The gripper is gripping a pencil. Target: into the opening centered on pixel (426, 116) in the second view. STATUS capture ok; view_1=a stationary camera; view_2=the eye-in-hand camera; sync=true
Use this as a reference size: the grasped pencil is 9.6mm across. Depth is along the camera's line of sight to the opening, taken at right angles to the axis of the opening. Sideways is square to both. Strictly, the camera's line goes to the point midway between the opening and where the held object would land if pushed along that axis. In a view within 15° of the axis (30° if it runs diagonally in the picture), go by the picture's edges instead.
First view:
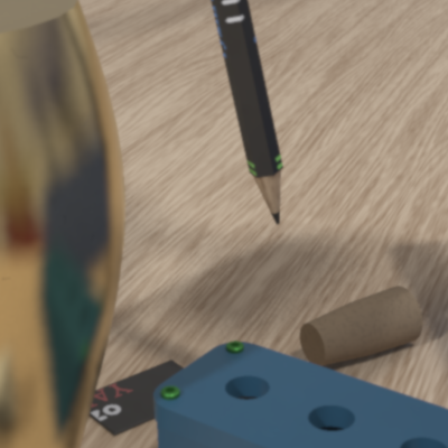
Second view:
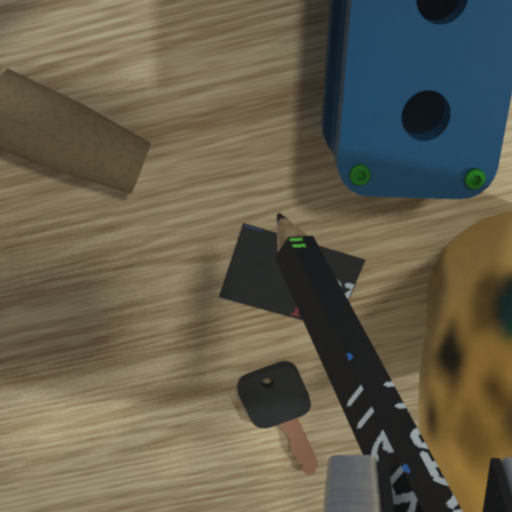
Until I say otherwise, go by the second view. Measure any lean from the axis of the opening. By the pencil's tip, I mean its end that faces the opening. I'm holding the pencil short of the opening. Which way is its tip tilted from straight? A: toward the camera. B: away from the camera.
A

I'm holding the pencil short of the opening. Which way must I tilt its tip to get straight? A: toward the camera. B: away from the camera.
B

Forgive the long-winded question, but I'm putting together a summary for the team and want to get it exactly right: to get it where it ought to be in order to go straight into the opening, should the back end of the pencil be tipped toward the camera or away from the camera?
Toward

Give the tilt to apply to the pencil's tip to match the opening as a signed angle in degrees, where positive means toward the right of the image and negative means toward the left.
+5°

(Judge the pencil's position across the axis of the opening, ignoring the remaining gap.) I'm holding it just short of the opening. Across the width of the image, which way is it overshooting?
To the left.
